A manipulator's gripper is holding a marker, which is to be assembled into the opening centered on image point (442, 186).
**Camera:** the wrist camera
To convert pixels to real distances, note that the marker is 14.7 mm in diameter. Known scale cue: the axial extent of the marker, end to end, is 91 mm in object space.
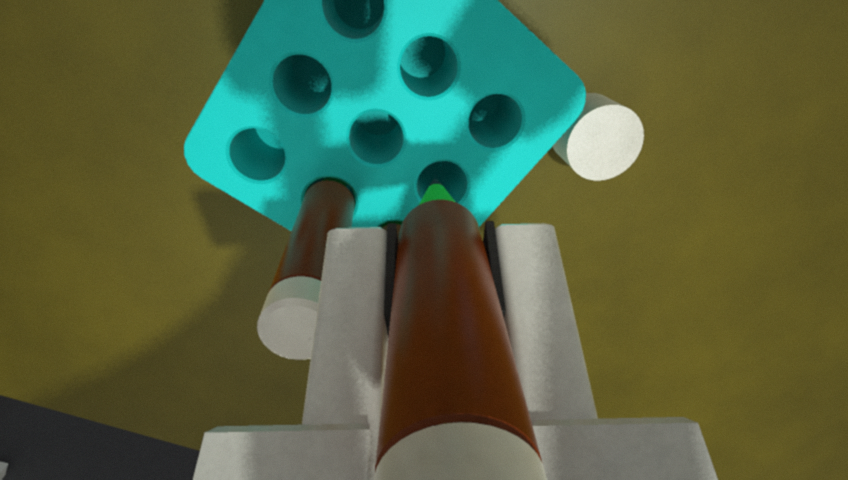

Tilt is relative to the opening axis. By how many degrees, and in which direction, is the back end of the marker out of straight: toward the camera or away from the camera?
4°, toward the camera
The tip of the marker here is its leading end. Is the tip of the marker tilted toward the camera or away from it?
away
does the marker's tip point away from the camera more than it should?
yes
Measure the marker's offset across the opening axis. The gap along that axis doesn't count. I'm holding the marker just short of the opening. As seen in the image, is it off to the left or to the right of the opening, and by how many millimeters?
To the left, 1.5 mm
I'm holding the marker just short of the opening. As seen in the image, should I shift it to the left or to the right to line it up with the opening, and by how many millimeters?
To the right, 1.5 mm
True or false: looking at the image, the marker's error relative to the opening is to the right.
False
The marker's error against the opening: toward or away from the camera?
Toward
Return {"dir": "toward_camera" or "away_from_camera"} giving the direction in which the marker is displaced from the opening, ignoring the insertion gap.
{"dir": "toward_camera"}
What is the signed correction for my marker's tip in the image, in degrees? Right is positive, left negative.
-3°
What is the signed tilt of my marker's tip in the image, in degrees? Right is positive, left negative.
3°
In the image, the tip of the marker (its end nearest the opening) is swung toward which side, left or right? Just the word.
right
